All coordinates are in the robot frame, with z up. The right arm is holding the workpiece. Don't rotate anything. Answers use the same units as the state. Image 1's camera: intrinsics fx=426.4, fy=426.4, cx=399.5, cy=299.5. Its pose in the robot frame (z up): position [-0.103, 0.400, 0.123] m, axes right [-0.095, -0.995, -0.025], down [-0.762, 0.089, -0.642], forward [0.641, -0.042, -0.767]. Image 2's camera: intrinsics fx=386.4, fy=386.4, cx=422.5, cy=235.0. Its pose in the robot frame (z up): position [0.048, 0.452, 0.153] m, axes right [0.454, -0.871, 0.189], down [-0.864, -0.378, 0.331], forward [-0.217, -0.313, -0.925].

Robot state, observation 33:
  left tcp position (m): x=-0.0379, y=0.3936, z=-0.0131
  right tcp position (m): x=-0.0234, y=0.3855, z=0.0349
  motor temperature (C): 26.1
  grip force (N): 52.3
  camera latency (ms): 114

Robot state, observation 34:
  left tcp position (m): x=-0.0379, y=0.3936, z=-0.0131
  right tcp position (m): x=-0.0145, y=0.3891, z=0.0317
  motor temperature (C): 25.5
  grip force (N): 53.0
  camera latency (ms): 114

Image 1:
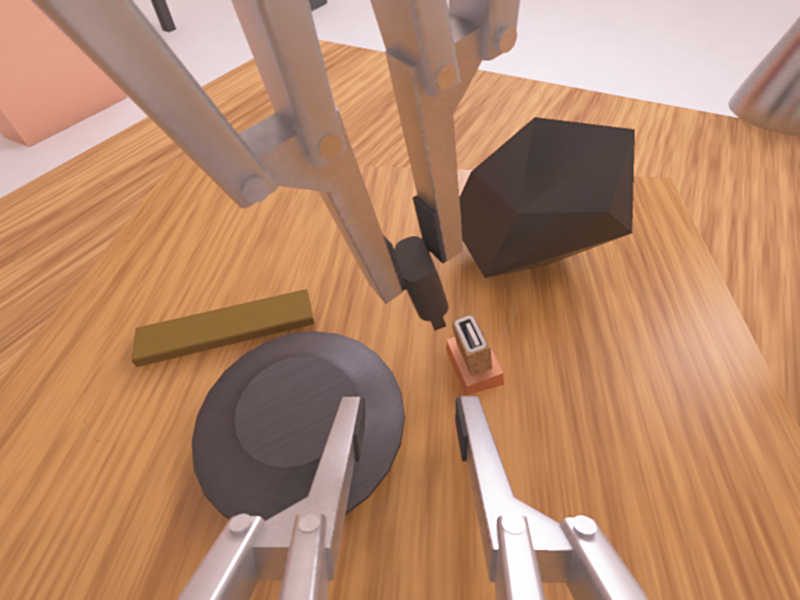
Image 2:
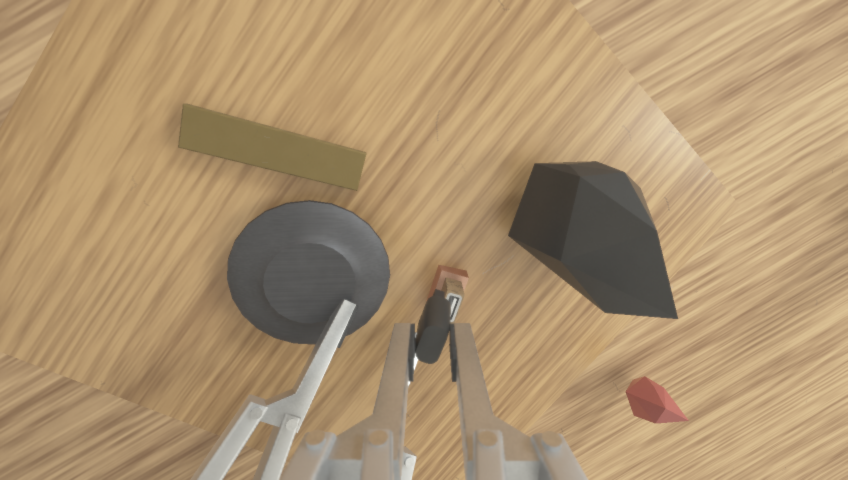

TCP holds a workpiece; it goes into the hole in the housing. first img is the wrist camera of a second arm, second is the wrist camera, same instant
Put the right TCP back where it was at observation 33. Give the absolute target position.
x=-0.0234, y=0.3855, z=0.0349
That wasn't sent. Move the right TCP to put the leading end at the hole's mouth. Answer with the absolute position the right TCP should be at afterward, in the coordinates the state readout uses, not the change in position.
x=-0.0180, y=0.3767, z=0.0236
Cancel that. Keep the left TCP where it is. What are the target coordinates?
x=-0.0379, y=0.3936, z=-0.0131
